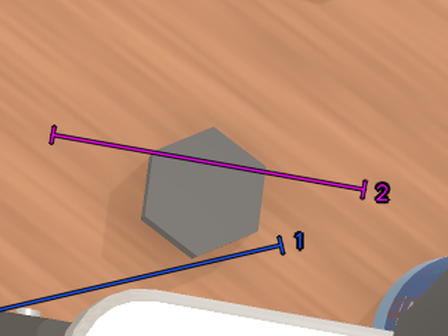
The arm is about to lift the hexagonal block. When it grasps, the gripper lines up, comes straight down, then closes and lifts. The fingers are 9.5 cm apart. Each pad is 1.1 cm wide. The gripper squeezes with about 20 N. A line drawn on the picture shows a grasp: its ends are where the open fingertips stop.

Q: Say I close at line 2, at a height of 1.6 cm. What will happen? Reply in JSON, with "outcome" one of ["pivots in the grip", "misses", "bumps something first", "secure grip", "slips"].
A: {"outcome": "misses"}
